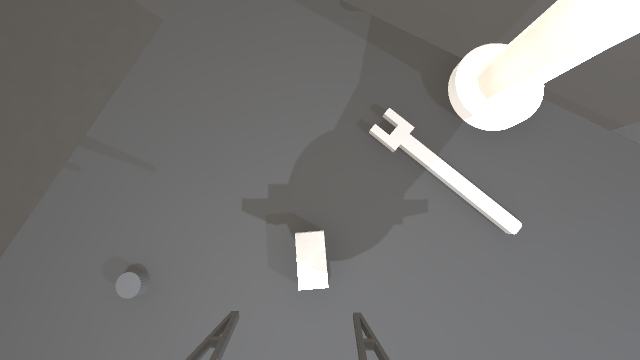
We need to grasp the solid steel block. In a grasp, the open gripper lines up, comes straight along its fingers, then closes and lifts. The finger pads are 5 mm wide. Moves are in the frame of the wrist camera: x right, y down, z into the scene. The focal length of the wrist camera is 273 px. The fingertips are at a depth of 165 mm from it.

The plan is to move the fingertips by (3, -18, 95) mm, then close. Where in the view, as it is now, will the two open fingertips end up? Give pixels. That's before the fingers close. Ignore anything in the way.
(271, 246) and (343, 246)

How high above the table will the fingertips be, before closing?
18 mm

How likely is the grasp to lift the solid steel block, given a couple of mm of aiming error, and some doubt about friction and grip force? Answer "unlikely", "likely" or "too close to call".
too close to call

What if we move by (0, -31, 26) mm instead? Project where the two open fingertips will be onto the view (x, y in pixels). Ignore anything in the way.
(250, 252) and (348, 253)

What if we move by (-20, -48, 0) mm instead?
(205, 235) and (319, 236)

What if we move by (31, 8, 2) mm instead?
(290, 326) and (403, 327)
